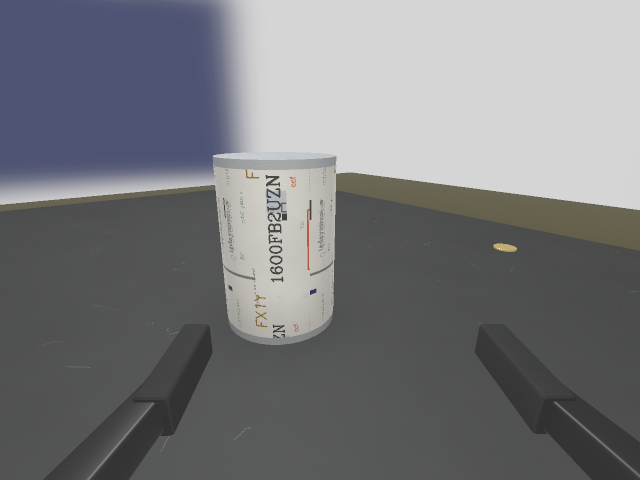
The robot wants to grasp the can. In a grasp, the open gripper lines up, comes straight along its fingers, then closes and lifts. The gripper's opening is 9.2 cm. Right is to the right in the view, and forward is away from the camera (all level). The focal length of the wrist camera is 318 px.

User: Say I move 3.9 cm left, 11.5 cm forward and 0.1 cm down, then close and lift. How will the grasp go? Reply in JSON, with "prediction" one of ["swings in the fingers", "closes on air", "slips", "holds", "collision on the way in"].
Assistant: {"prediction": "holds"}

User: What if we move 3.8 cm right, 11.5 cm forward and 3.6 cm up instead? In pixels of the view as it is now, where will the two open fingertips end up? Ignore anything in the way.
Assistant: [321, 184] and [461, 184]

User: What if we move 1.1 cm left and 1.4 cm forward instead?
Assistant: [196, 316] and [432, 316]
